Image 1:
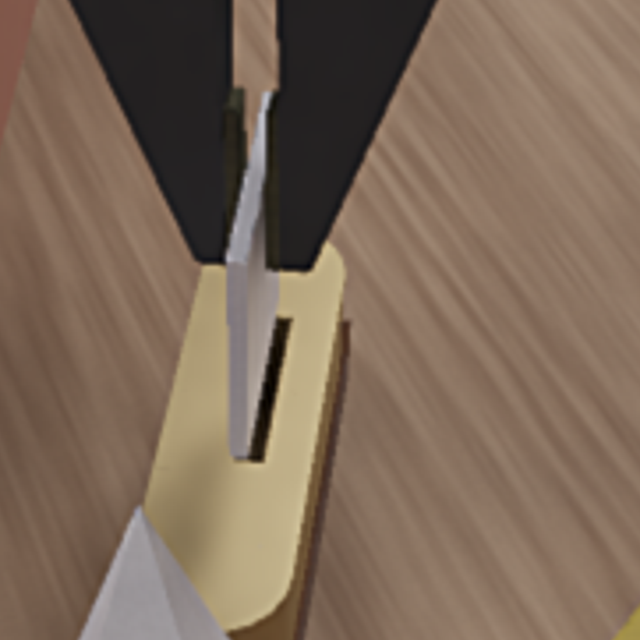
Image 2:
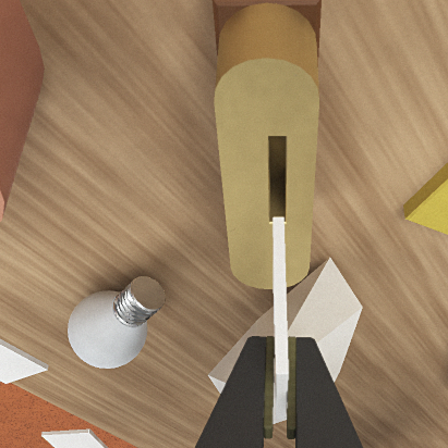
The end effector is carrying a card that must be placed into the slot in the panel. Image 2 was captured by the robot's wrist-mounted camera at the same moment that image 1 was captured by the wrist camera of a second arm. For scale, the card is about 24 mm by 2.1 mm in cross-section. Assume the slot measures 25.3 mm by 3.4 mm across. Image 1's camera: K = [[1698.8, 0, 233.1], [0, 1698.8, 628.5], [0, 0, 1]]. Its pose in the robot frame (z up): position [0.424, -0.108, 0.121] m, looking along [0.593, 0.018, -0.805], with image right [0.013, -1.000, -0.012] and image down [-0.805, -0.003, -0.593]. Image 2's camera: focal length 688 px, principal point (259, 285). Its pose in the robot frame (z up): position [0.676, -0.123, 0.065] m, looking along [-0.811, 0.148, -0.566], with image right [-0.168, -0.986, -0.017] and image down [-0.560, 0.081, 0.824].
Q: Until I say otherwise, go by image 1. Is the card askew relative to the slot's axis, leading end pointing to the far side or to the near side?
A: Far side
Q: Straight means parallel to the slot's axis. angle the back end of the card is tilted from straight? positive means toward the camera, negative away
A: +5.5°
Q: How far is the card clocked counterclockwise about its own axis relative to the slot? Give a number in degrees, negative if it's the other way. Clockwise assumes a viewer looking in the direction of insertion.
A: -0.4
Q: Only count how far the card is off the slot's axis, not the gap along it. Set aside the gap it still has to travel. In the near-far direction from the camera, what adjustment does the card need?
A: Move it farther from the camera.
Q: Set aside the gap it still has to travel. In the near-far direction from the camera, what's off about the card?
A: It's too near the camera.
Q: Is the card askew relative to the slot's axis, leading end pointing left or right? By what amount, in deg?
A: 0.4 deg left
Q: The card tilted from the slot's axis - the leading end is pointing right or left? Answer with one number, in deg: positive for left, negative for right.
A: 0.4
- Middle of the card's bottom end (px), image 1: (254, 376)
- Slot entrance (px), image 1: (264, 386)
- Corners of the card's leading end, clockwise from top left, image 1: (261, 298), (278, 300), (247, 459), (229, 457)
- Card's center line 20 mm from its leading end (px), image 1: (255, 256)
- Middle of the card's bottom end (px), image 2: (278, 250)
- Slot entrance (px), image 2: (277, 182)
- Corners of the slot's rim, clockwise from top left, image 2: (268, 136), (286, 136), (285, 222), (269, 222)
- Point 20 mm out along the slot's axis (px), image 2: (277, 261)
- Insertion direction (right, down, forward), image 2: [0.02, -0.82, 0.57]
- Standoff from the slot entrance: 10.5 mm
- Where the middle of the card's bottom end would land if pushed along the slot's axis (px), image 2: (278, 211)
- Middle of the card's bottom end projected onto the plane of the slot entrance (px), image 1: (254, 437)
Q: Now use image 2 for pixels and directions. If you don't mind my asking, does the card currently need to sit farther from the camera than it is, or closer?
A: closer
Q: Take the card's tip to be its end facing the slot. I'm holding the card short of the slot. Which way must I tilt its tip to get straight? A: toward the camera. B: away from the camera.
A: B
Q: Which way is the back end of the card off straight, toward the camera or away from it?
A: Away from the camera, by 5.4°.
